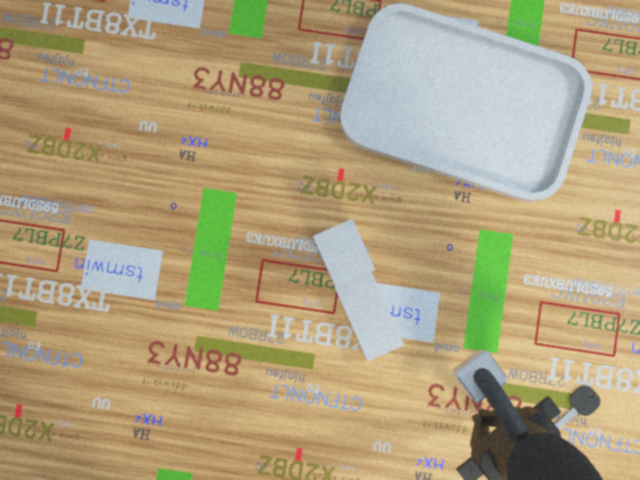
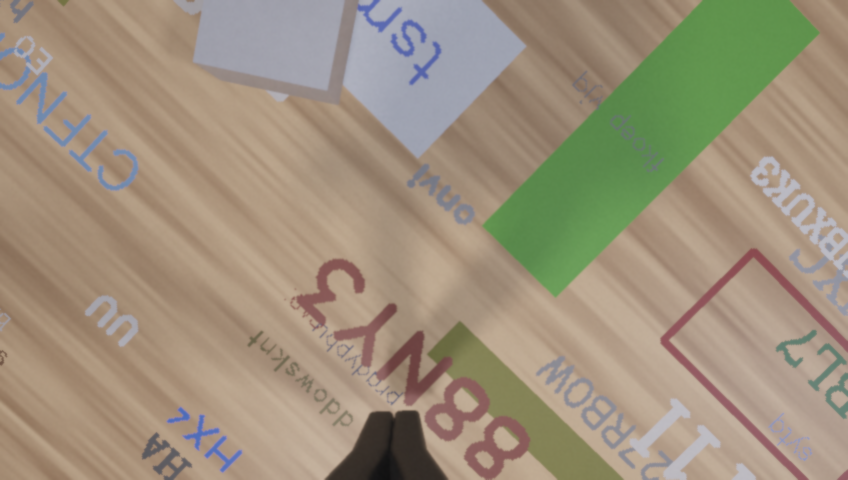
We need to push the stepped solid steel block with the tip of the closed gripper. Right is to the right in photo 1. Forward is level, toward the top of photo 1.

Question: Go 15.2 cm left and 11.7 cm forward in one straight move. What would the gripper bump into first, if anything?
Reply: The stepped solid steel block
